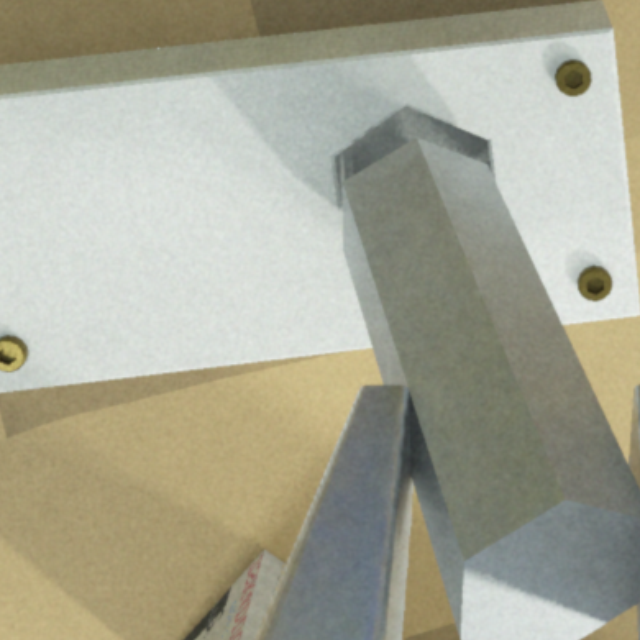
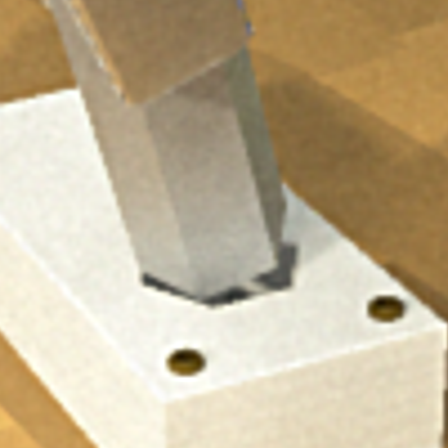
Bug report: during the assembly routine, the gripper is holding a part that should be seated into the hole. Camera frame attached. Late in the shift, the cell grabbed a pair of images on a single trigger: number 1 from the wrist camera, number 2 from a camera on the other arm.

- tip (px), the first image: (415,208)
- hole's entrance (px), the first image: (416,190)
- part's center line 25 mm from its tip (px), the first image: (465,338)
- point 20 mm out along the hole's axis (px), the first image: (407,247)
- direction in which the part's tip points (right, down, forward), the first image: [-0.33, -0.50, 0.80]
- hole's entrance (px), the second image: (219,263)
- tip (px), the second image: (212,237)
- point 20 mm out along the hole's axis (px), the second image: (218,120)
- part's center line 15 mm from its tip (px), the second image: (189,157)
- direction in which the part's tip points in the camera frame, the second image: [0.24, 0.57, 0.79]
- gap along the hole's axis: 4 mm
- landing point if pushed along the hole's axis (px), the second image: (213,264)
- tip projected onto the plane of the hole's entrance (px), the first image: (417,197)

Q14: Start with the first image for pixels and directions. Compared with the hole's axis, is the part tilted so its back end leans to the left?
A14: no

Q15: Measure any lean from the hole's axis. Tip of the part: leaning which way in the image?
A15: Left

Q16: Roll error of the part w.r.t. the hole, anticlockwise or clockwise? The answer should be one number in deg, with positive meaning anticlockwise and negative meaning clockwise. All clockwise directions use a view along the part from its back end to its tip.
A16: -7

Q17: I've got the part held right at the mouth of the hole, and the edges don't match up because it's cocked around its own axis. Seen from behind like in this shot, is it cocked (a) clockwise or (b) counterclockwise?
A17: a

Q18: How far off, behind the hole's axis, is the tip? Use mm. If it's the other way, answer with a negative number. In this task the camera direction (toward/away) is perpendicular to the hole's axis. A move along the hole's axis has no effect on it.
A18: 1

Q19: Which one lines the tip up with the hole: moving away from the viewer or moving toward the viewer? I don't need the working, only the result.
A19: toward

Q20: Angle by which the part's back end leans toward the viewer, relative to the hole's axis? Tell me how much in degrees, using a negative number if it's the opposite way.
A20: -15

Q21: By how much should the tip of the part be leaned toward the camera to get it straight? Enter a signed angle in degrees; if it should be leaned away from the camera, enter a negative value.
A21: -15°

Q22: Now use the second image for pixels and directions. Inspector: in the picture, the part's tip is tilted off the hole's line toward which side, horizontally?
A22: Right

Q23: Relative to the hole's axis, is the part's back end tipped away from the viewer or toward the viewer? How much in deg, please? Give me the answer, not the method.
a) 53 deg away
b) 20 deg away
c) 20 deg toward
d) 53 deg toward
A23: c

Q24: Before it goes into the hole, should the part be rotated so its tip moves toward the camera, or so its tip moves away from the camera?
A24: It should be rotated so its tip moves toward the camera.
